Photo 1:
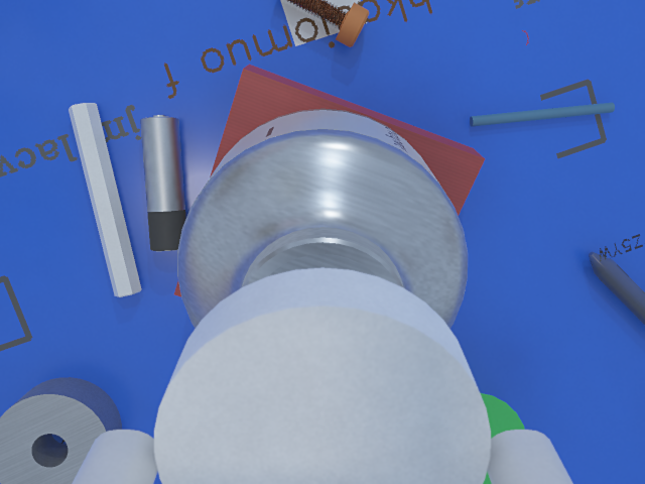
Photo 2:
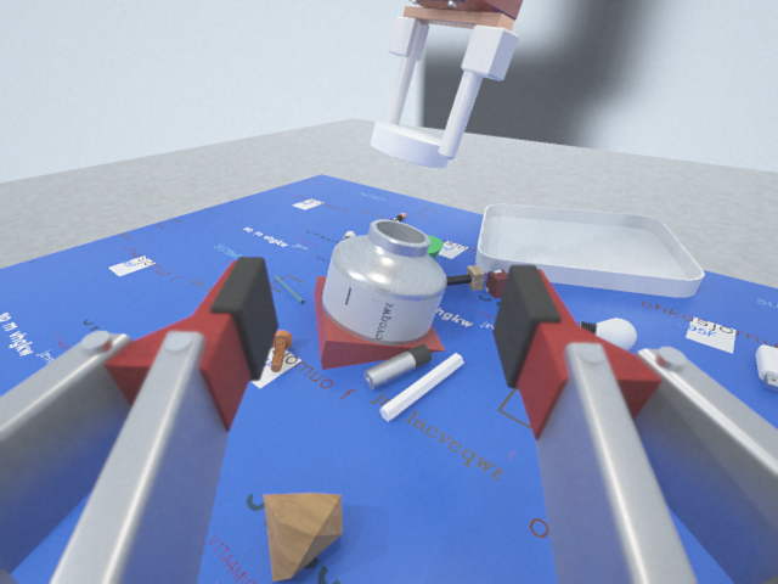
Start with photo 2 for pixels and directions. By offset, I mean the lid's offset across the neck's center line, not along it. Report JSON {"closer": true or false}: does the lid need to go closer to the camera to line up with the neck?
{"closer": false}

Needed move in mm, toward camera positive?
-8.6 mm

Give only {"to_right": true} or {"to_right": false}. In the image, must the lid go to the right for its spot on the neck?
{"to_right": true}

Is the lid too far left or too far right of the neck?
left

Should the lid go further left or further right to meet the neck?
right
